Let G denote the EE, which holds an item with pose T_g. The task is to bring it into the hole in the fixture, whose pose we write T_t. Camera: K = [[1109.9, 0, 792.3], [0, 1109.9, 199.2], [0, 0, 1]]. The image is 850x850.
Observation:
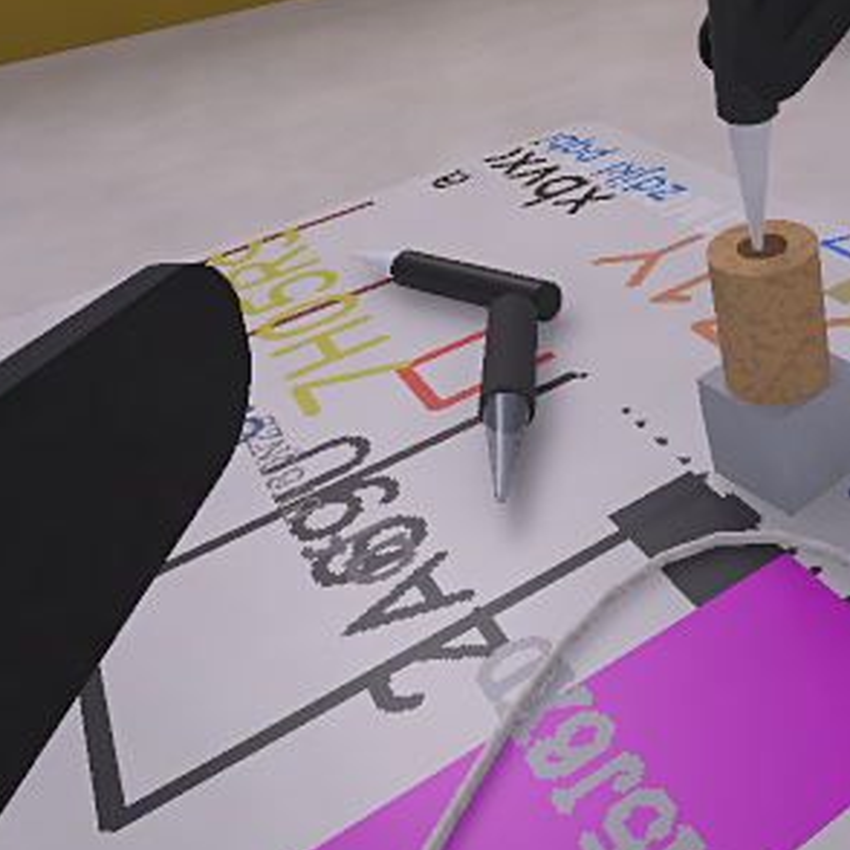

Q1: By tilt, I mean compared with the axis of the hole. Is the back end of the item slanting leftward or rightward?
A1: It slants rightward.
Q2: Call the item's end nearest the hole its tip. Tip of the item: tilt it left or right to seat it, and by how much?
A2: Right by 3°
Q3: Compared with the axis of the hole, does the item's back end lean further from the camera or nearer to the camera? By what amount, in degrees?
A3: 3 deg further
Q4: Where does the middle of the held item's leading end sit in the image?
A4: (757, 248)
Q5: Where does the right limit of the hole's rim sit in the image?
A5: (787, 243)
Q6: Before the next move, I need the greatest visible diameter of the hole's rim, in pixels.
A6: 52
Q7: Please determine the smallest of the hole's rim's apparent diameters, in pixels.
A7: 25
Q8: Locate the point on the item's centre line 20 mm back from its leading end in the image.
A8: (750, 144)
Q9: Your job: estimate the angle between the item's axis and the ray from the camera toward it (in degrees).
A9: 64
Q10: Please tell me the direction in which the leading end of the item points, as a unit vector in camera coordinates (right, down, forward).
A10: [0.05, 0.91, 0.40]
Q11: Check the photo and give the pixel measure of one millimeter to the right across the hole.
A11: 5.5
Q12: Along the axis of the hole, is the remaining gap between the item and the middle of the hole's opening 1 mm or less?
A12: yes
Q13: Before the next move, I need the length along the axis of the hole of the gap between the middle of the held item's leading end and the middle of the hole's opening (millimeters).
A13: 0.4
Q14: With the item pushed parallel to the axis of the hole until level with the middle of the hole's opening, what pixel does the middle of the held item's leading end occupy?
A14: (758, 250)
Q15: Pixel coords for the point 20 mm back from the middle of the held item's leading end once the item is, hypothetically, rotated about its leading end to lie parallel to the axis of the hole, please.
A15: (745, 146)
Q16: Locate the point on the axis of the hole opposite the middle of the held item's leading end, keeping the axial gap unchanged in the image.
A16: (762, 244)
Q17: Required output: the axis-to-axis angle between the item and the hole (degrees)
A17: 4
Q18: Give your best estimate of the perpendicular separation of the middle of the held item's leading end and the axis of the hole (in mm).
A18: 1.5
